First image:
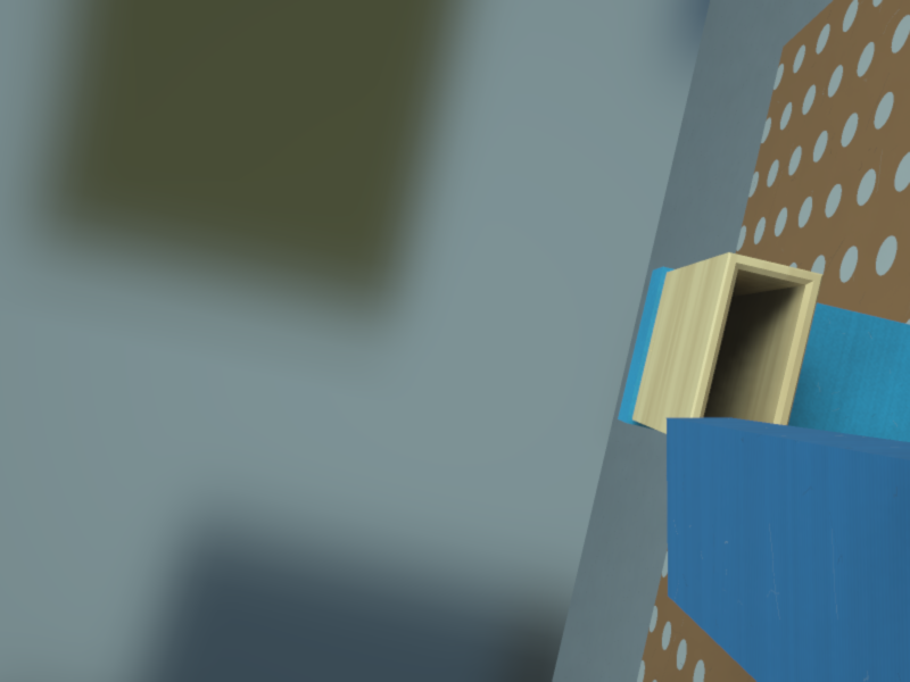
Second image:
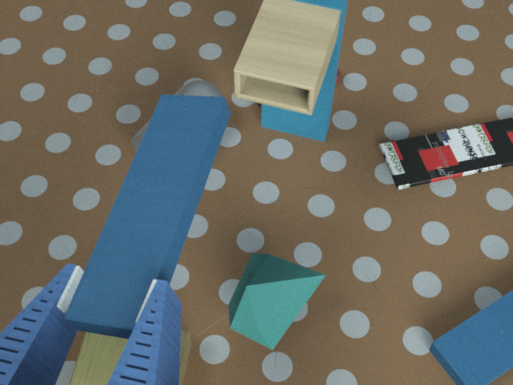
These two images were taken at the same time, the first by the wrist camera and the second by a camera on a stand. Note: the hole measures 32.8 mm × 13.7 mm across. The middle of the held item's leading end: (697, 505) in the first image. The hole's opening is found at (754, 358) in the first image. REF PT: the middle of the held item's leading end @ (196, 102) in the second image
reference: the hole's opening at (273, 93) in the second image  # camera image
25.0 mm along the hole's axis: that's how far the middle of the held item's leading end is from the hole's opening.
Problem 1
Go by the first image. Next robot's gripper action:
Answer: Swing the held item's tail end 2 degrees toward the bottom of the picture, pivoting on its tip. Roll it 13 degrees clockwise, as seen from its tail end. Move the held item 28.6 mm toward the top of the picture and 9.9 mm away from the viewer. Then slide it straight in.
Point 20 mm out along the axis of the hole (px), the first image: (792, 360)
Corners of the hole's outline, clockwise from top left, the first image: (739, 268), (807, 284), (769, 447), (701, 431)
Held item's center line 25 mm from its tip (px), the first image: (745, 529)
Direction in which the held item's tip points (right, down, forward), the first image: [-0.01, 0.04, 1.00]
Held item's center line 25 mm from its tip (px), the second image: (179, 147)
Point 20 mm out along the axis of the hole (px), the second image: (260, 125)
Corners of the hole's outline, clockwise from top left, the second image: (239, 75), (308, 91), (306, 110), (239, 95)
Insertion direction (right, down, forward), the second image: [0.29, -0.80, 0.52]
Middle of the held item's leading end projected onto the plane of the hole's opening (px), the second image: (214, 62)
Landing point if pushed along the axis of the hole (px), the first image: (663, 483)
